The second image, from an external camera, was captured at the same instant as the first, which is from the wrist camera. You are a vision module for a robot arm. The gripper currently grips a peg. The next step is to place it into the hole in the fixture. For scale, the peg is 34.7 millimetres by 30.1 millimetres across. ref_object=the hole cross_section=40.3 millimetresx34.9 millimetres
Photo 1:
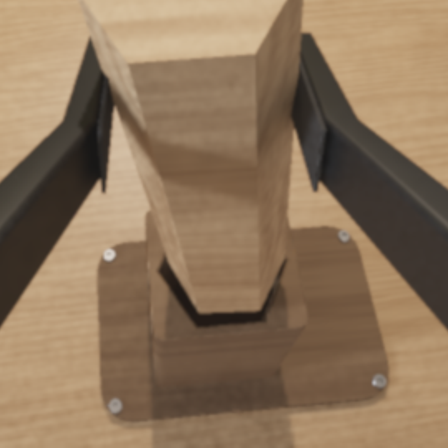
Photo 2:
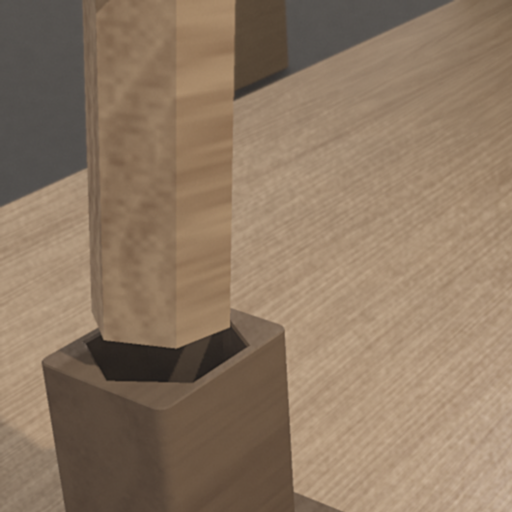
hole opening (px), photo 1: (223, 265)
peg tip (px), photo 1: (226, 259)
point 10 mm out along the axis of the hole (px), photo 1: (225, 254)
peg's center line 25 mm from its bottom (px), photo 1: (222, 229)
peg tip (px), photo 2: (160, 319)
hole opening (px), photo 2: (166, 343)
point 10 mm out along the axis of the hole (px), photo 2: (162, 308)
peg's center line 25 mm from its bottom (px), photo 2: (159, 223)
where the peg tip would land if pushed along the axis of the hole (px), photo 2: (163, 343)
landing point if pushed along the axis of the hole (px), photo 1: (224, 267)
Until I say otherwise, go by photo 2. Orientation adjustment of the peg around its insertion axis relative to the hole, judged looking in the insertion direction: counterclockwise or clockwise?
counterclockwise
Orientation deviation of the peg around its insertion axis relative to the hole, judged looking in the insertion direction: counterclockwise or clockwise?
clockwise
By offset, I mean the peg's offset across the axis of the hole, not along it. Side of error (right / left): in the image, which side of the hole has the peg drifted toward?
Left
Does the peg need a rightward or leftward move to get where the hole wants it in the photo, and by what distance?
Rightward, 0.8 mm
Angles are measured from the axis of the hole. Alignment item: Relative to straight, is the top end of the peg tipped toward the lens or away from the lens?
The top end is tipped 4.7° away from the lens.
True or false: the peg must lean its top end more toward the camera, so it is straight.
True
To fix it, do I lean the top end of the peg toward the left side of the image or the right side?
Left side
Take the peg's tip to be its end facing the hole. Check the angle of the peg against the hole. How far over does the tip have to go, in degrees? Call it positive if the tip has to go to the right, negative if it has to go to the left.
+5.1°
